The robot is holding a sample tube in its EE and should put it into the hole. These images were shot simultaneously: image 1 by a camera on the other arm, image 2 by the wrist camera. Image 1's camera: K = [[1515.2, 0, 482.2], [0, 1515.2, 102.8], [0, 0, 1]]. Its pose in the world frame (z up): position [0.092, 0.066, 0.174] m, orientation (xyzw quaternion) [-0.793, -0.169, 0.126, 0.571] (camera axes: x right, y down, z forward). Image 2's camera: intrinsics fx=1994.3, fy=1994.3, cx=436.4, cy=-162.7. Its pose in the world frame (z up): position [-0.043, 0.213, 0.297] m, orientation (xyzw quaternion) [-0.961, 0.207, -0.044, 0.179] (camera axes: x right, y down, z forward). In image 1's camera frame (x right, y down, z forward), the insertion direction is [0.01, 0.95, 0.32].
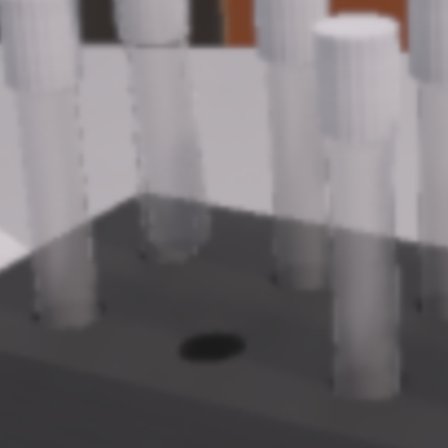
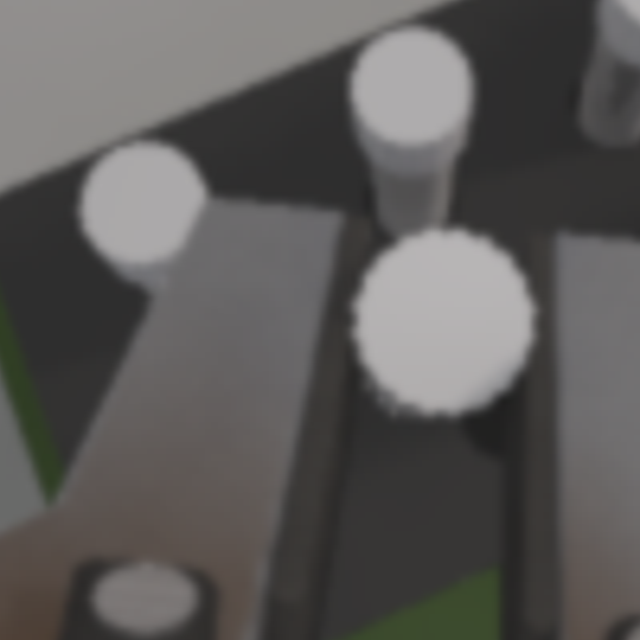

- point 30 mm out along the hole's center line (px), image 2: (521, 381)
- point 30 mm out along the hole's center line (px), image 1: (197, 148)
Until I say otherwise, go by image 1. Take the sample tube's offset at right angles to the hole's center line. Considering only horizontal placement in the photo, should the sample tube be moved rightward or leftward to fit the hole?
It should be moved rightward.
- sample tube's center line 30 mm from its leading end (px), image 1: (157, 49)
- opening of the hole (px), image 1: (211, 345)
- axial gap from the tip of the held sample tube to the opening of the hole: 12 mm
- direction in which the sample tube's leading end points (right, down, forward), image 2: [-0.04, 0.29, 0.96]
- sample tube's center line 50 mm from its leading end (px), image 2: (423, 351)
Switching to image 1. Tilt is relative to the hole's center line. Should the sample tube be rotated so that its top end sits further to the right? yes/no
yes
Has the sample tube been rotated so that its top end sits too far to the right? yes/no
no
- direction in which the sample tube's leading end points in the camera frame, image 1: [0.04, 0.92, 0.38]
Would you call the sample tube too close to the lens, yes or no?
No
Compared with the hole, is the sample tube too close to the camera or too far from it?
Too far
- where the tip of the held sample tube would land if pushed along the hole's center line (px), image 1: (188, 314)
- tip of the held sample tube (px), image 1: (183, 240)
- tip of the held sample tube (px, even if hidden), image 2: (407, 373)
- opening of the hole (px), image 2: (507, 411)
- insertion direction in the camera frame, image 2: [-0.01, 0.36, 0.93]
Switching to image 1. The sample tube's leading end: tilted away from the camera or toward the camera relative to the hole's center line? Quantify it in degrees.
away, 3.4°
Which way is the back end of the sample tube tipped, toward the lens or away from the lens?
Toward the lens
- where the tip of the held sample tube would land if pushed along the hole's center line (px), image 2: (408, 385)
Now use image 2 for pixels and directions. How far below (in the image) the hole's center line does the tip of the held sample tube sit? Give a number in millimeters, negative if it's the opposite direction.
-3
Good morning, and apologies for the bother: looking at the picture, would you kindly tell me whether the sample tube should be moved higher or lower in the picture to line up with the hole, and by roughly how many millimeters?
Lower, by 3 mm
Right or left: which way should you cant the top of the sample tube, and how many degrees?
Left, 1.5 degrees
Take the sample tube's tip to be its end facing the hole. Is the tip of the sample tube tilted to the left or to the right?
The tip is tilted to the left.
